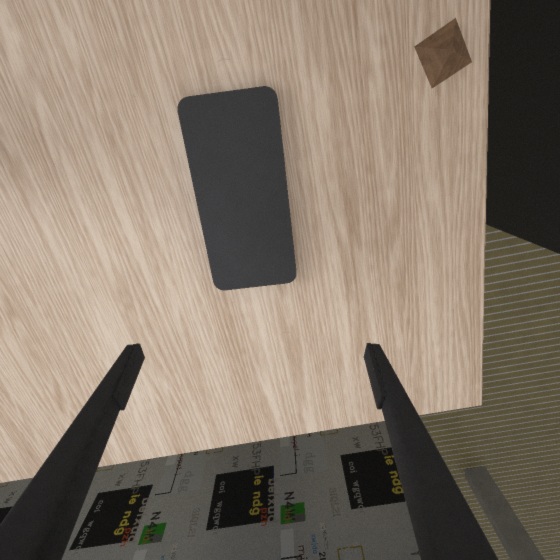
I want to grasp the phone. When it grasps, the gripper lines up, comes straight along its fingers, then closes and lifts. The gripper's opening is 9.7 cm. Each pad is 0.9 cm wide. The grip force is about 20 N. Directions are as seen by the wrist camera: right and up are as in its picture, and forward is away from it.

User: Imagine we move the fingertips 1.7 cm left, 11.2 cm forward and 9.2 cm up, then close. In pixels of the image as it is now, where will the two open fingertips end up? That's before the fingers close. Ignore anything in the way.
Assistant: (179, 199) and (306, 199)

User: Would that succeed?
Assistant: Yes

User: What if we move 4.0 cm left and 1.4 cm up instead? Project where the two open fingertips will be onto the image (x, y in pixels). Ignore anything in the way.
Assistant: (50, 317) and (272, 317)

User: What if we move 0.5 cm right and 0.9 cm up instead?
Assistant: (154, 330) and (376, 330)

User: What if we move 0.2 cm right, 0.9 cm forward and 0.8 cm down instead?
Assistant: (153, 364) and (363, 363)

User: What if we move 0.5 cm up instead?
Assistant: (142, 338) and (364, 338)
